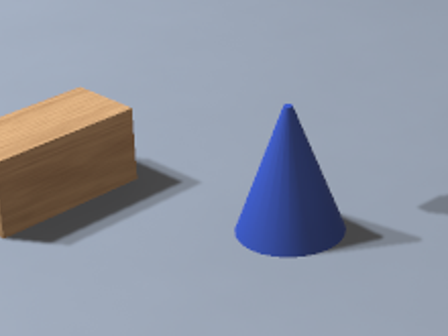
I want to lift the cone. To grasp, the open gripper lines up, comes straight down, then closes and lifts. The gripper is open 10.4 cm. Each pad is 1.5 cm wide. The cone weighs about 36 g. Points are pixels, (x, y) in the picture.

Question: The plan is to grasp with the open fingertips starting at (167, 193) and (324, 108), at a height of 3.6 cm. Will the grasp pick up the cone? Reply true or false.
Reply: false
